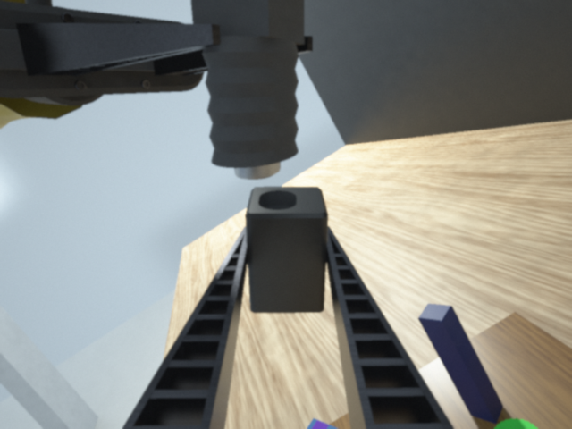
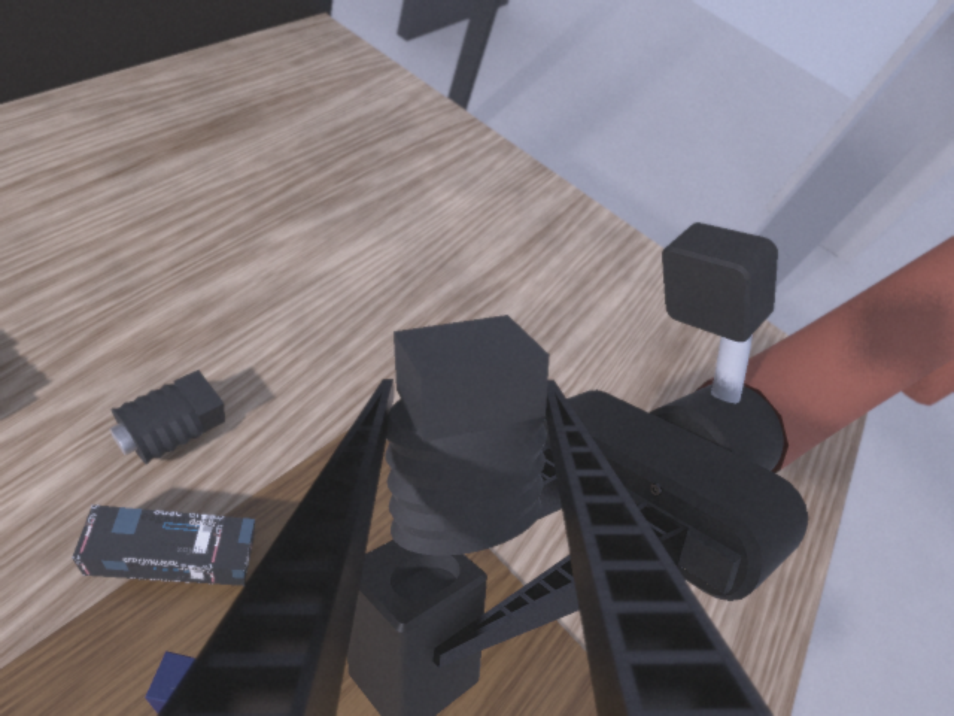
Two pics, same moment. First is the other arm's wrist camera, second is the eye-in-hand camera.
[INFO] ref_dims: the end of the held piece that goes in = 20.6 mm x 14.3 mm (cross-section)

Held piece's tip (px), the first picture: (258, 172)
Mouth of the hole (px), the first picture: (277, 199)
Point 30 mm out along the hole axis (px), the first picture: (276, 126)
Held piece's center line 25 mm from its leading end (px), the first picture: (255, 103)
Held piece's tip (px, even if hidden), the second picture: (467, 533)
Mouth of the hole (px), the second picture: (425, 574)
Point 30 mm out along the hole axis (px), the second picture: (427, 492)
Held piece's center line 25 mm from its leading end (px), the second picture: (468, 464)
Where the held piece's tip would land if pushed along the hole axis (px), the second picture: (465, 572)
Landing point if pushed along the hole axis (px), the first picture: (259, 208)

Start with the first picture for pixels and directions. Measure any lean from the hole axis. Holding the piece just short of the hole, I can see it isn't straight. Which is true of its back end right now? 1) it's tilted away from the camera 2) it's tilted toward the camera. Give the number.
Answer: 1

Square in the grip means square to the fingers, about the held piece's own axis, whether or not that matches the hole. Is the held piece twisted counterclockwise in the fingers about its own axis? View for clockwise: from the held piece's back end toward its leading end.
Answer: Yes

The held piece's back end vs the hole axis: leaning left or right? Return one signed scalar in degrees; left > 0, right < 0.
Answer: 0

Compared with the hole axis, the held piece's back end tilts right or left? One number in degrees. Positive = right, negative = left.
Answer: 0

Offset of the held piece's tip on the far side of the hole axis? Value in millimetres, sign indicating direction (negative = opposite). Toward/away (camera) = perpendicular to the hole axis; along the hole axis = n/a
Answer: -9.4

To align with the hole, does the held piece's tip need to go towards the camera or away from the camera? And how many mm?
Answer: 9.4 mm away

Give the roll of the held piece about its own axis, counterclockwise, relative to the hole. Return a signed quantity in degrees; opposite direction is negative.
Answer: -21

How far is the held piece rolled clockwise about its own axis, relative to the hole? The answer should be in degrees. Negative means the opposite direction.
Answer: +21

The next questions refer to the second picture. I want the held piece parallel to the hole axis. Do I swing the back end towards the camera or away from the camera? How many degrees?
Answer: 2 deg away

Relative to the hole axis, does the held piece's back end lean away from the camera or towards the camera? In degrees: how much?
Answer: 2 deg towards

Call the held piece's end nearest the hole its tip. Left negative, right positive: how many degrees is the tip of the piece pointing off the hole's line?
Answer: 2°

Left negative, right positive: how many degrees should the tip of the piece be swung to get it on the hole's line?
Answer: -2°
